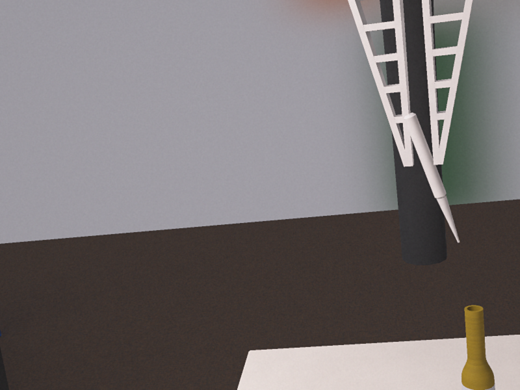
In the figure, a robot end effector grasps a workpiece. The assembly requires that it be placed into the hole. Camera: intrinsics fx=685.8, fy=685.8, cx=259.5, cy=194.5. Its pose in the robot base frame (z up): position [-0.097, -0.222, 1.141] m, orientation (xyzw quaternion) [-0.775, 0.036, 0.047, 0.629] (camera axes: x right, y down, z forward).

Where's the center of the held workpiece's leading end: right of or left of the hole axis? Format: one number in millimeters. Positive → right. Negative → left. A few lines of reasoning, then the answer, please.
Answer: Tip at [458, 242], hole at [473, 308]
Gap along the axis ≈ 37.9 mm
Pushed straight in, it lands at [463, 311]
Its miss has a component of 10.9 px left
Scale that way ≈ 2.0 px/mm
Offset = 10.9 / 2.0 = 5.4 mm
So: -5.4

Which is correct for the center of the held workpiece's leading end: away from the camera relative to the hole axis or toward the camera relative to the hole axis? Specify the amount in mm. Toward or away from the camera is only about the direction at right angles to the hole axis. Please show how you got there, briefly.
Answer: Tip at [458, 242], hole at [473, 308]
Gap along the axis ≈ 37.9 mm
Pushed straight in, it lands at [463, 311]
Its miss has a component of 3.3 px toward the camera
Scale that way ≈ 0.74 px/mm
Offset = 3.3 / 0.74 = 4.5 mm
So: toward, 4.5 mm

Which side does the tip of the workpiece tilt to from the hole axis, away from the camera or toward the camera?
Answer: away

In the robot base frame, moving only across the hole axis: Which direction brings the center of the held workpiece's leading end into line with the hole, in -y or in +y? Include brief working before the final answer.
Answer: Move right ≈ 5.5 mm, along [0.97, -0.26, 0.00]
Move away from the camera ≈ 4.4 mm, along [0.26, 0.97, 0.00]
y: 5.5 × -0.26 + 4.4 × 0.97 = 2.8 mm
So: +y

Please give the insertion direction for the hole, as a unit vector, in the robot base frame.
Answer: [0.00, 0.00, -1.00]

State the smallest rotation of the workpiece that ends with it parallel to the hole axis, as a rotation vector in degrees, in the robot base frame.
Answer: [-3, 17, 0]

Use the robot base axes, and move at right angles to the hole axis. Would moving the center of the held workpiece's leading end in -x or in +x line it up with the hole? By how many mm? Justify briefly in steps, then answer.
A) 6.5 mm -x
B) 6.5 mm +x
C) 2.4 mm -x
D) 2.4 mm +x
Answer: Move right ≈ 5.5 mm, along [0.97, -0.26, 0.00]
Move away from the camera ≈ 4.4 mm, along [0.26, 0.97, 0.00]
x: 5.5 × 0.97 + 4.4 × 0.26 = 6.5 mm
So: B
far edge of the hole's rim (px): [473, 306]
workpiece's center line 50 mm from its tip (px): [424, 154]
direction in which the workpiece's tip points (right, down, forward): [0.41, 0.88, 0.24]
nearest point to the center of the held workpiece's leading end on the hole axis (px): [469, 239]
